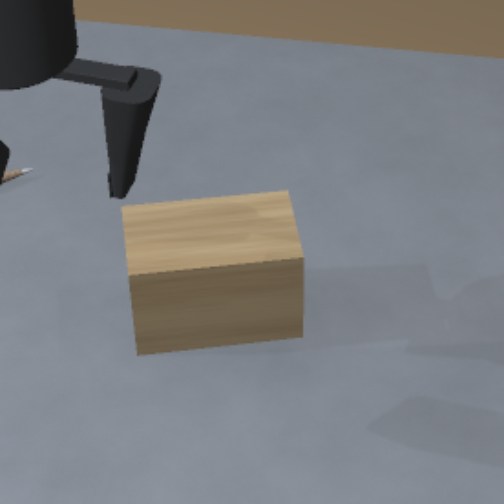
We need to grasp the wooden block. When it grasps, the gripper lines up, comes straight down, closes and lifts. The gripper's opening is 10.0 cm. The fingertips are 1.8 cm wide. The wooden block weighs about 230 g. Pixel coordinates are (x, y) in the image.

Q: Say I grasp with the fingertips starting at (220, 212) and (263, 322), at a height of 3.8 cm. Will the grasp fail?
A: No
